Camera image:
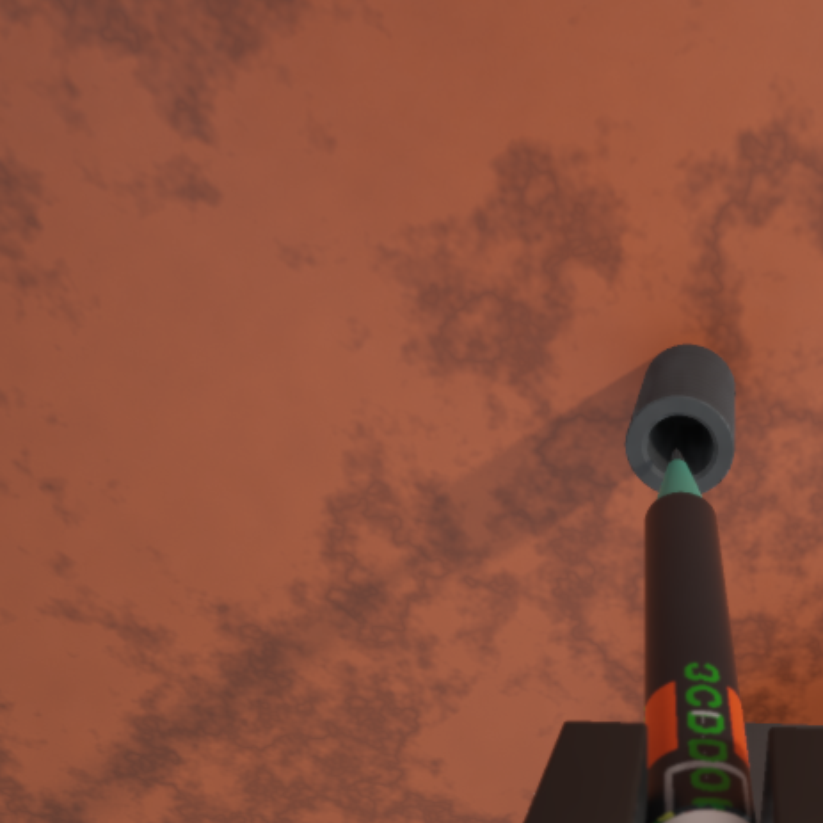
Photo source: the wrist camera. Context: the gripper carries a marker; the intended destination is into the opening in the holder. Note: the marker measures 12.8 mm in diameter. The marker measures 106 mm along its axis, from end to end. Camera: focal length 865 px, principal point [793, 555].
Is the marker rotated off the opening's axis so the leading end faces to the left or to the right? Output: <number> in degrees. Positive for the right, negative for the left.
-6
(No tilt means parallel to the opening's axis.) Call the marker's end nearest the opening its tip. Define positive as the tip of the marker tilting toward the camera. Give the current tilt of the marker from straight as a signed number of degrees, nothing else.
4
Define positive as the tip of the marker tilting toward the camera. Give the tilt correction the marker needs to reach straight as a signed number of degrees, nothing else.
-4
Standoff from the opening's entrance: 2.6 mm
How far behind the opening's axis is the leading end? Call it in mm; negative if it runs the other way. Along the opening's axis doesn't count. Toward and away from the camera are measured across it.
-0.2
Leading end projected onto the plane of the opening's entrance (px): [677, 447]
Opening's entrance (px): [680, 448]
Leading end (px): [676, 452]
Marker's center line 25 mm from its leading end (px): [680, 516]
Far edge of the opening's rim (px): [675, 478]
